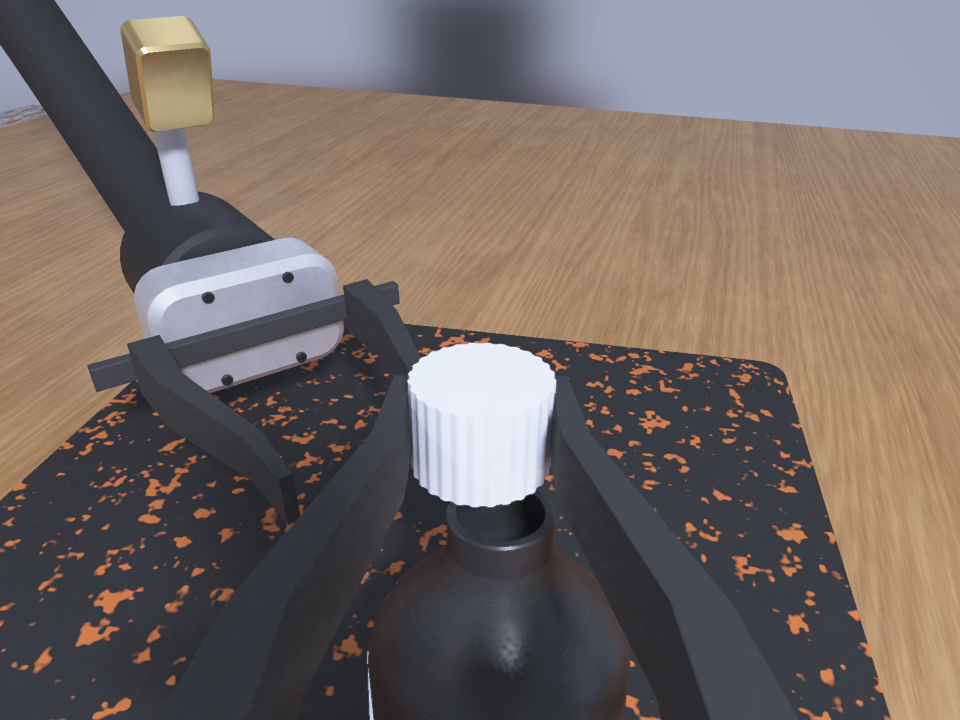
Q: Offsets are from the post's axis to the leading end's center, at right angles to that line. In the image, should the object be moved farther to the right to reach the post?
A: Yes

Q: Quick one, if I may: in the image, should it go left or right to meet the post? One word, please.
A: right

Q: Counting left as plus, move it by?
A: -5.2 mm

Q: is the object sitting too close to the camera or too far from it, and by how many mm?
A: too far from the camera, 2.0 mm

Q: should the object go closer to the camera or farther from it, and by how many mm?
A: closer to the camera, 2.0 mm

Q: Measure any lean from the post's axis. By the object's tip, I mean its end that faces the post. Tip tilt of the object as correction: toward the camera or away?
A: As correction, the tip should be tilted 2.0° toward the camera.

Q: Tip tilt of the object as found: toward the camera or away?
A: As found, the tip is tilted 2.0° away from the camera.
